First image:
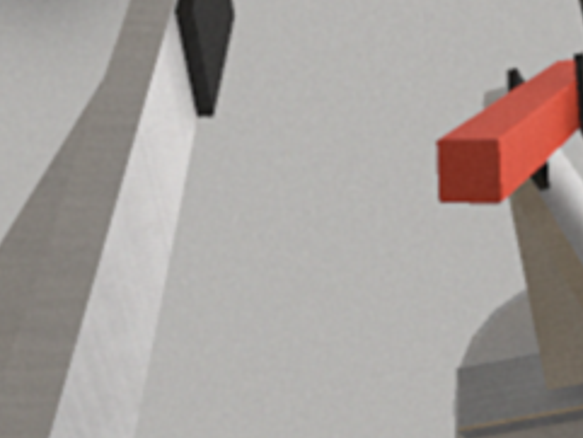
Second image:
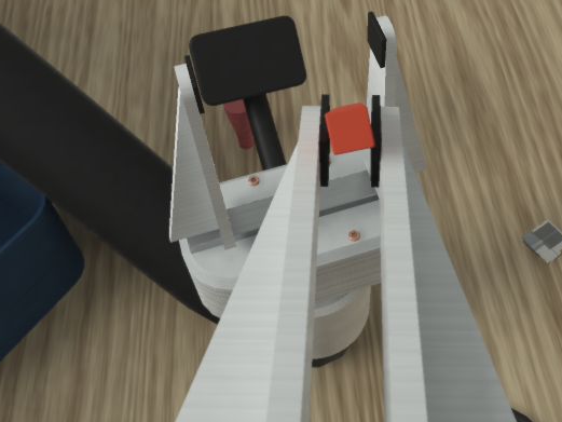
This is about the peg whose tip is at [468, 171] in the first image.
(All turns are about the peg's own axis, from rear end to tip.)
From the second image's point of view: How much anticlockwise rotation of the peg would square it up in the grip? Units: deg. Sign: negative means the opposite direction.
-12
